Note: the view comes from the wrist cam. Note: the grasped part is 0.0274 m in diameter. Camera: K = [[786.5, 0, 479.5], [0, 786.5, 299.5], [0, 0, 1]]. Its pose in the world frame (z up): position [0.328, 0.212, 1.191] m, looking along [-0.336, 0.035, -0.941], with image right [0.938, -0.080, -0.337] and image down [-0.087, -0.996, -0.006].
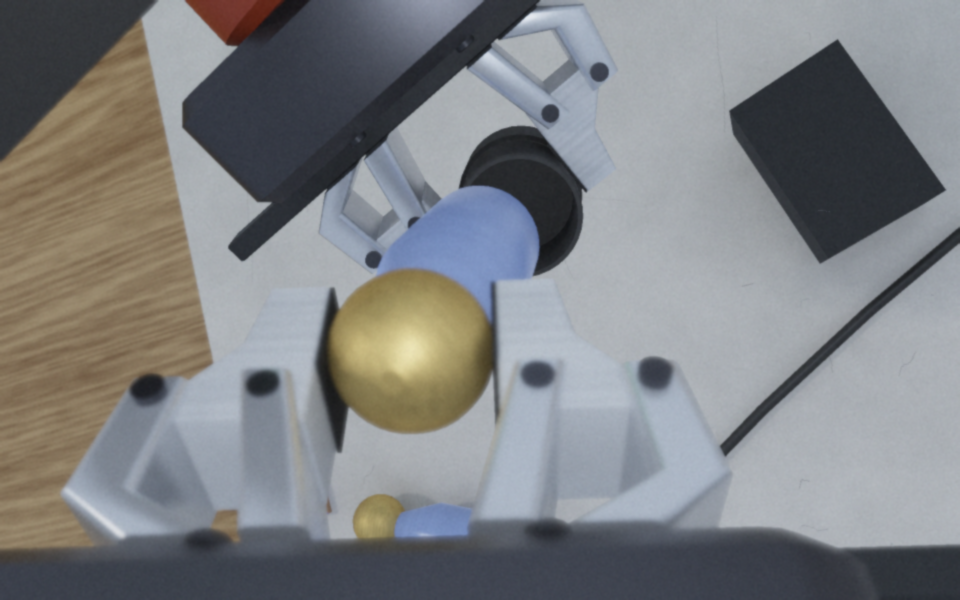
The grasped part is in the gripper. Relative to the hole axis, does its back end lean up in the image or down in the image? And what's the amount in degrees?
Up, 1.5 deg
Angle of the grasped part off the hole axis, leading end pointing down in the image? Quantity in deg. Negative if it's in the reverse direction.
1.5
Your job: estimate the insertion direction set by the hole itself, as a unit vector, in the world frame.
[-0.24, 0.35, -0.91]
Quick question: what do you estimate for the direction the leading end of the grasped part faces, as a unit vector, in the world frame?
[-0.15, 0.31, -0.94]
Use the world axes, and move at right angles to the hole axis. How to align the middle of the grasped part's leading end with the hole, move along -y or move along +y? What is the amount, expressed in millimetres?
+y, 1 mm
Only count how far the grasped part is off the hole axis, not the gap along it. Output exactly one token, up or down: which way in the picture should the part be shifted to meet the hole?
up
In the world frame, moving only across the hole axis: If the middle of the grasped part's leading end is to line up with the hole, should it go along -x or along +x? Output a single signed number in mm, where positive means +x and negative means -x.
9
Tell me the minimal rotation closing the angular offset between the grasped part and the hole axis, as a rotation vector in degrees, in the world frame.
[2, 5, 1]
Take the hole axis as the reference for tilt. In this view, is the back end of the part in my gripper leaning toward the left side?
Yes
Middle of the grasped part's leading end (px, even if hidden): (480, 244)
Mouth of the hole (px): (519, 217)
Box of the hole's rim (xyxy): [461, 158, 578, 273]
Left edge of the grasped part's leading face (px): (424, 242)
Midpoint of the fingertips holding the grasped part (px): (418, 331)
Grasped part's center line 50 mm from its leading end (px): (437, 310)
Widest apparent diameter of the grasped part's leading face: 114 px
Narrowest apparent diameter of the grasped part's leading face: 109 px
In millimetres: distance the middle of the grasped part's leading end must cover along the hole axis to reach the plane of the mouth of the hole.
Unclear when looking along the axis: roughly 13 to 34 mm. A look from the side would settle it.
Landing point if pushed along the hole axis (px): (484, 224)
